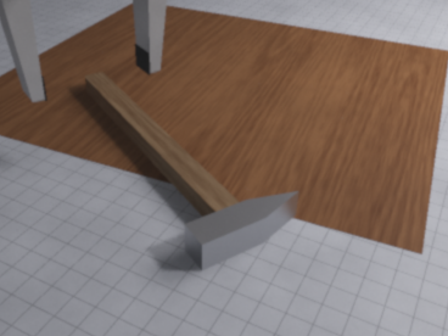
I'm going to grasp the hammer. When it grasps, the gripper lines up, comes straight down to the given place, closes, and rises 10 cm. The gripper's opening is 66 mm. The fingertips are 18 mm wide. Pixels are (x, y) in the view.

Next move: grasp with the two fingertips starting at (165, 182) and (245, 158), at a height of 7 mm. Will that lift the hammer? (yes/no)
yes
